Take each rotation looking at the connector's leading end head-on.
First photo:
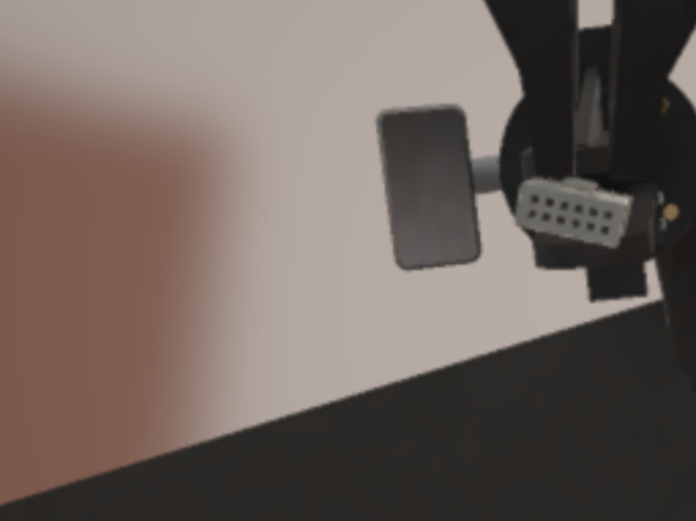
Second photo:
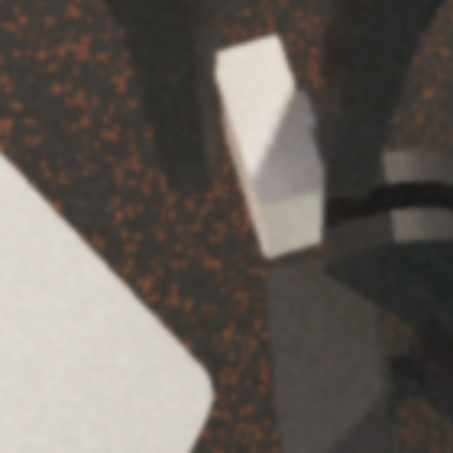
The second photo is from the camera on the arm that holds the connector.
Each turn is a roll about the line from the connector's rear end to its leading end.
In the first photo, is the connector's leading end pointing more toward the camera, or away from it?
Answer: toward

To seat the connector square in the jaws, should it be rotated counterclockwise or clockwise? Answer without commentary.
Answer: counterclockwise
